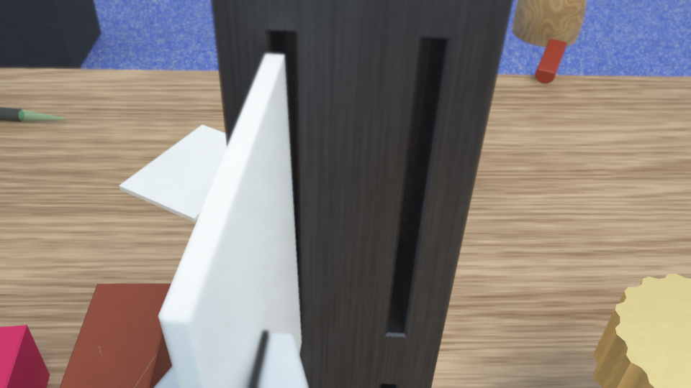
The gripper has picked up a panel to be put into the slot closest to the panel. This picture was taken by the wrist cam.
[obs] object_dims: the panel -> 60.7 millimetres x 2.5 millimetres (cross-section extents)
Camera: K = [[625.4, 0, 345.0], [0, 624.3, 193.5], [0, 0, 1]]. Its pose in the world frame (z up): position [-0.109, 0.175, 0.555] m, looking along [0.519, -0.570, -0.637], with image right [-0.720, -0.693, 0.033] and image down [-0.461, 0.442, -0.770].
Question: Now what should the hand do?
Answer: Tilt the panel's rear end 3 deg right, pivoting on its leading end. Shift the panel 2 mm to the near side. Then slide it straight in.
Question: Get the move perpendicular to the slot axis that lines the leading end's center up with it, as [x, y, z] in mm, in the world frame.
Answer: [0.0, 0.0, 1.9]
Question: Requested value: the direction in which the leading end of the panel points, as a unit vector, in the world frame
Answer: [0.63, -0.78, 0.00]
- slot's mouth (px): (287, 210)
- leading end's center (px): (287, 224)
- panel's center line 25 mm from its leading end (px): (256, 351)
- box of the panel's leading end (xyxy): [265, 54, 301, 340]
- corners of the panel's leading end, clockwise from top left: (265, 54), (284, 55), (301, 340), (288, 339)
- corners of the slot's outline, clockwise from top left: (268, 32), (293, 34), (299, 330), (283, 329)
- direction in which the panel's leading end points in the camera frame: [0.09, -0.63, 0.77]
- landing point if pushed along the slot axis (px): (287, 219)
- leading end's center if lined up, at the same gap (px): (286, 215)
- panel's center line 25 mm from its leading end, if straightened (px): (266, 352)
